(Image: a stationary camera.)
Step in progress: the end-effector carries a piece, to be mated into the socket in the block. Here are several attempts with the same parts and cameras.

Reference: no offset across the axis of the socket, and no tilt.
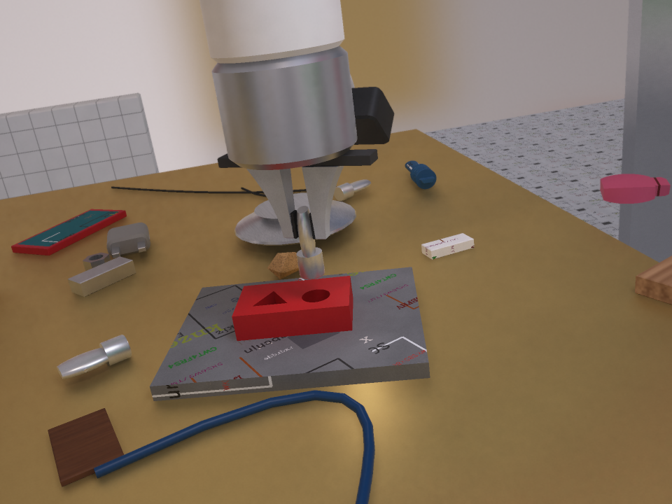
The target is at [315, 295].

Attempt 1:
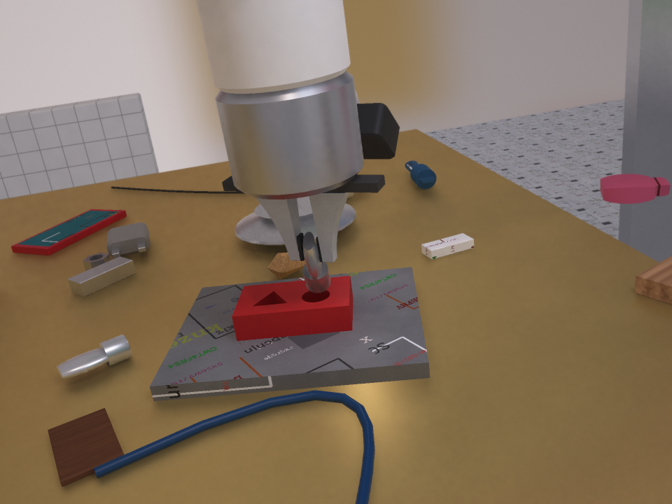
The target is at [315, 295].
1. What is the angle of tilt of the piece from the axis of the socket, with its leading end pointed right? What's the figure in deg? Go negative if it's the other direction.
3
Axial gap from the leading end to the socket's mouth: 0.59 cm

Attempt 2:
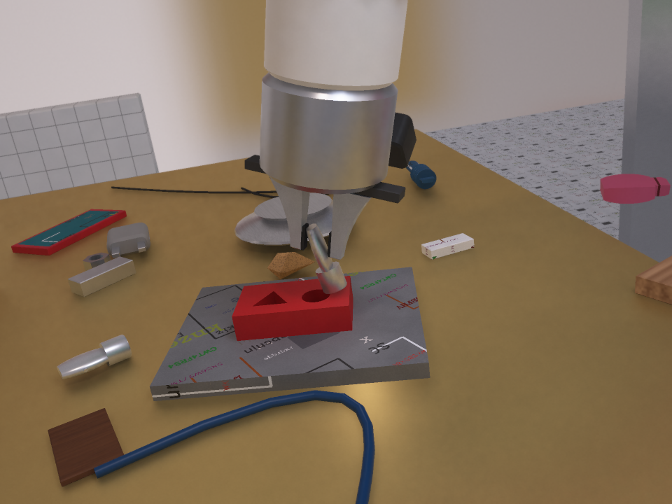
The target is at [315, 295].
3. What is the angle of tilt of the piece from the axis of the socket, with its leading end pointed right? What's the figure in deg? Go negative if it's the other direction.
13
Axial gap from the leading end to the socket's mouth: 0.25 cm

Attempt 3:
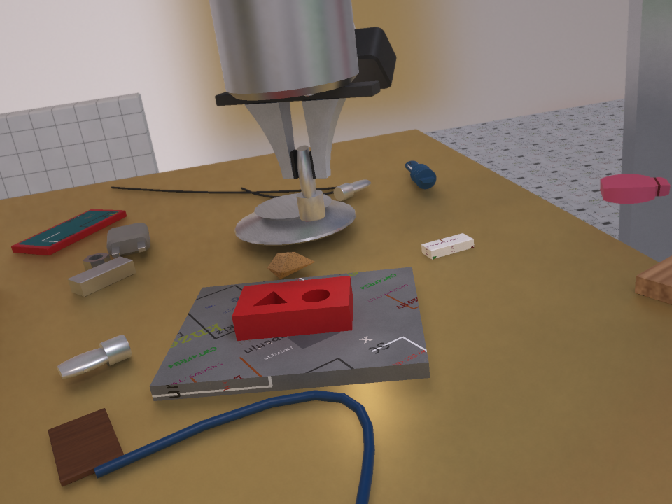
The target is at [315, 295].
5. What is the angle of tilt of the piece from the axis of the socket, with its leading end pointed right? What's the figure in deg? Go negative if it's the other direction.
0
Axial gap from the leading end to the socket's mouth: 4.93 cm

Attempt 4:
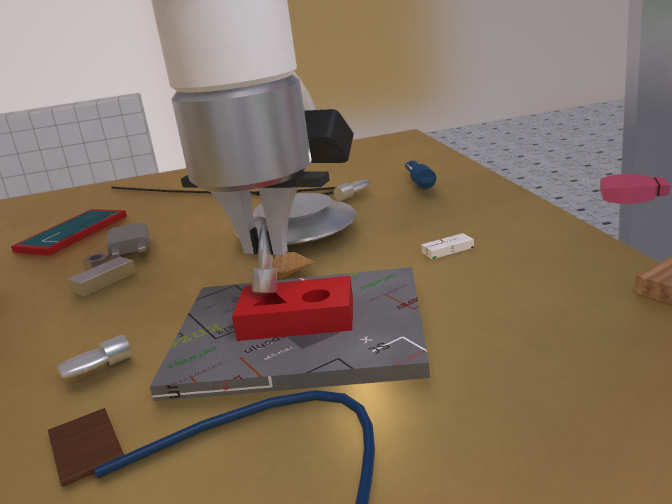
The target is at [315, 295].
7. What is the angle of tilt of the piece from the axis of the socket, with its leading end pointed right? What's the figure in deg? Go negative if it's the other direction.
-12
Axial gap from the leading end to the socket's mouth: 0.30 cm

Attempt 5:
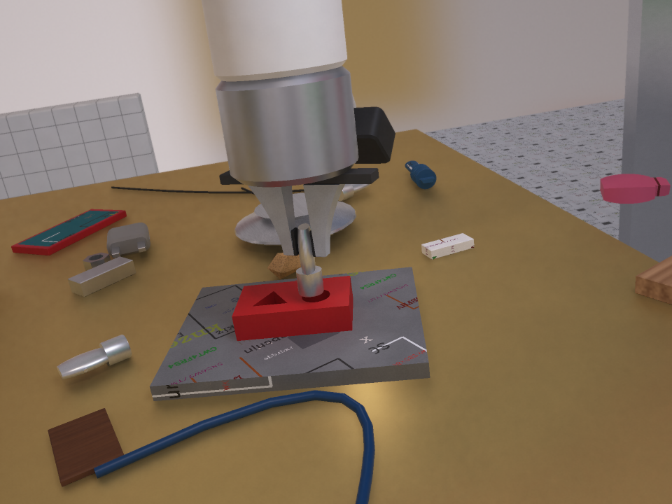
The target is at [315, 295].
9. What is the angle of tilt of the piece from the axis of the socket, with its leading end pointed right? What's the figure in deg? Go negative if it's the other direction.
-2
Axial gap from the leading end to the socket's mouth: 0.48 cm

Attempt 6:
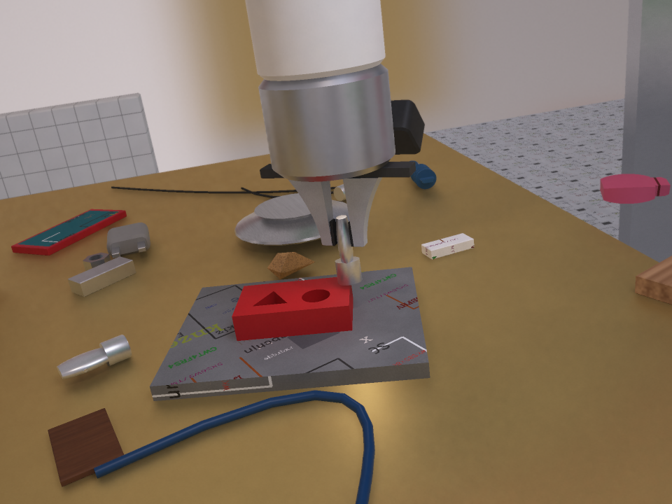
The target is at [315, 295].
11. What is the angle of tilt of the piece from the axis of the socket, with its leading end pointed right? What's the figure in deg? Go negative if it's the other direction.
0
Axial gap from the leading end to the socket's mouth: 0.19 cm

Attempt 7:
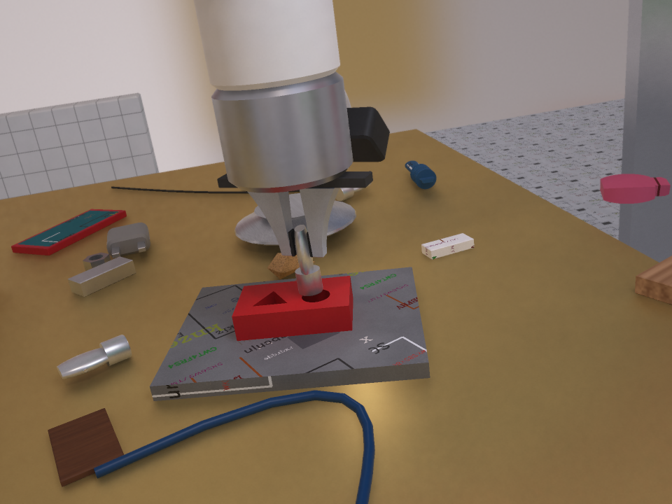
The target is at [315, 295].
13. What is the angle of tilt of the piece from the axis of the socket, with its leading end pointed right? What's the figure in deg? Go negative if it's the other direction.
1
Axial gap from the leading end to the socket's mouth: 0.11 cm
